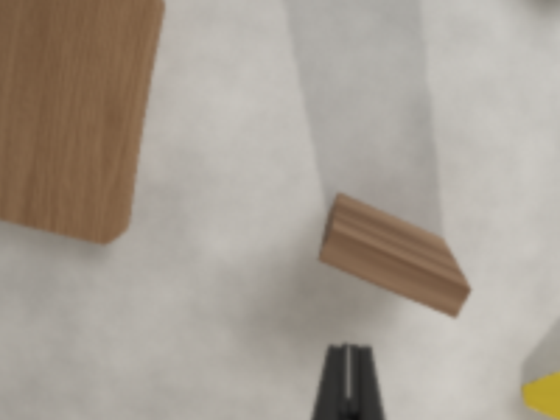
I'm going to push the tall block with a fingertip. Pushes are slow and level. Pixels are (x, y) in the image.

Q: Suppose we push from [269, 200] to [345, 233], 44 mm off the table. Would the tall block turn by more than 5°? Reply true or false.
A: false
